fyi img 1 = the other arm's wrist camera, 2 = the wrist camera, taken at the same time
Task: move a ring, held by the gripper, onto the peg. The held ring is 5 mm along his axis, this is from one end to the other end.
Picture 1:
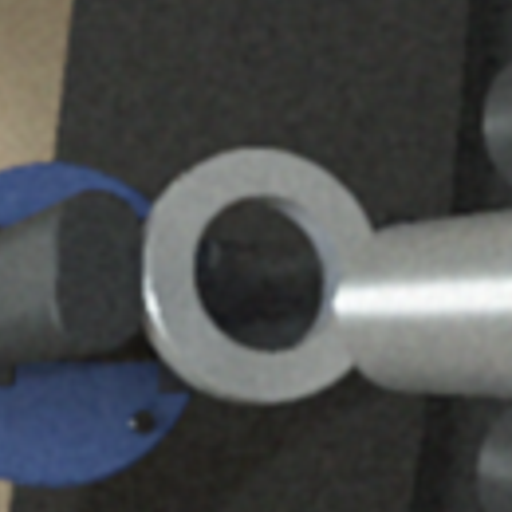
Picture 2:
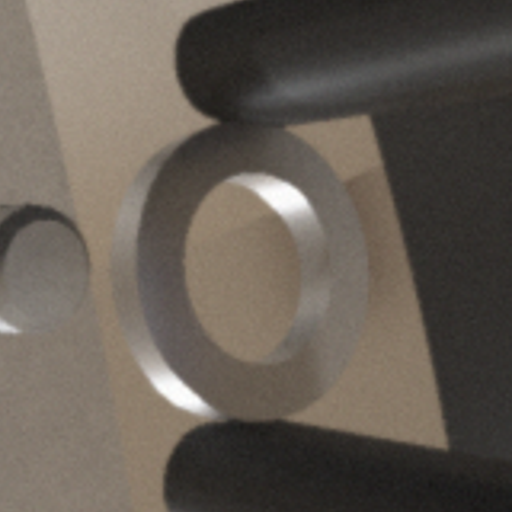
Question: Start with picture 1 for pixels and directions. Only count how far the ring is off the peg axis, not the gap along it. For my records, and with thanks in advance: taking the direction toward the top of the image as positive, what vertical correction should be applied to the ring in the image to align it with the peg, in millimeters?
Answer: -5.0 mm
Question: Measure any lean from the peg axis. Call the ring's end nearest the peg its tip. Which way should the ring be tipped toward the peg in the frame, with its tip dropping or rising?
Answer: dropping
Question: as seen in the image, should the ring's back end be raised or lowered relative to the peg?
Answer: it should be raised.
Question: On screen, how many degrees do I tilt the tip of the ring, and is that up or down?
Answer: 7°, down
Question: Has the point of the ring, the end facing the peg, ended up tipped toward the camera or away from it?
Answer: Toward the camera
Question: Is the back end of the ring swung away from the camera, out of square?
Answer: Yes
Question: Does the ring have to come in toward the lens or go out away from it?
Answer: in
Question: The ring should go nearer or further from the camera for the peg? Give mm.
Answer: Nearer, 0.7 mm.
